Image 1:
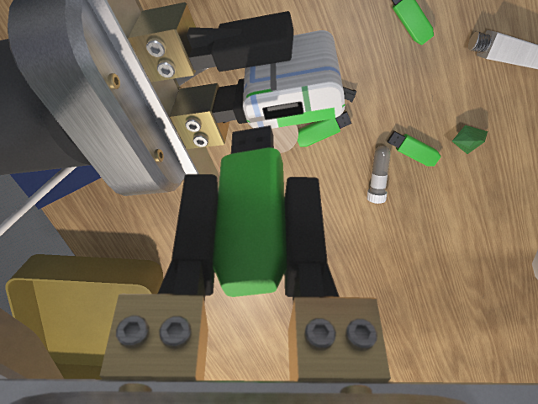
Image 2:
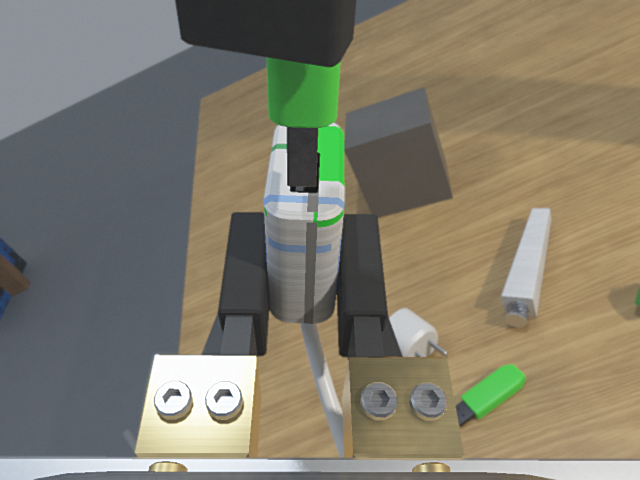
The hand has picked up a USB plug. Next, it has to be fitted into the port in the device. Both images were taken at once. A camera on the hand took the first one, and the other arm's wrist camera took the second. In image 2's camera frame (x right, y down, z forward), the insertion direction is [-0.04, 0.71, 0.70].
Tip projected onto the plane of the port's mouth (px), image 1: [253, 115]
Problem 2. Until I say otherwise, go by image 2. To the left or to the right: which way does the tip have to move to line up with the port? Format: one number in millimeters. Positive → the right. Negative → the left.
0.5
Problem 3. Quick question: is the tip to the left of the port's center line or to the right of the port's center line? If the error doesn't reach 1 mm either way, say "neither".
neither
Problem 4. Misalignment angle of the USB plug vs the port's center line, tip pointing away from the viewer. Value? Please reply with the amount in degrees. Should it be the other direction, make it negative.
0
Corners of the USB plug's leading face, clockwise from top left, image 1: [232, 131], [270, 124], [273, 135], [236, 142]
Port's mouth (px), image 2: [305, 171]
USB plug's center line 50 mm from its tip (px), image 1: [249, 278]
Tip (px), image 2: [302, 164]
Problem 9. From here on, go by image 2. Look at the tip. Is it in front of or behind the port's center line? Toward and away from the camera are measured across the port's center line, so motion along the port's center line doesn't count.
In front
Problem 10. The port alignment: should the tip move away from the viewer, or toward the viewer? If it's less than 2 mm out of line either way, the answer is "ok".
Away
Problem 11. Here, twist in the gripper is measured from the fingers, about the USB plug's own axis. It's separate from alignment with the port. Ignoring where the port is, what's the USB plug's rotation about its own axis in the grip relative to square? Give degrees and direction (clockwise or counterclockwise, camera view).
15° counterclockwise
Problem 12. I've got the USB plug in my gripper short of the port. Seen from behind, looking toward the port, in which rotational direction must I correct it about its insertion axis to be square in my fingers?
Clockwise
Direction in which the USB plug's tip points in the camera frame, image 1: [-0.01, -0.77, 0.63]
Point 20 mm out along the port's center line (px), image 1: [285, 155]
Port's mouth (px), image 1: [283, 110]
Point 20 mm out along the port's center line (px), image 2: [307, 70]
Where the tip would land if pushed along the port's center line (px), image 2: [302, 204]
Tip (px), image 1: [253, 133]
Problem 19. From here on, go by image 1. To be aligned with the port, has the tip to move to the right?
Yes
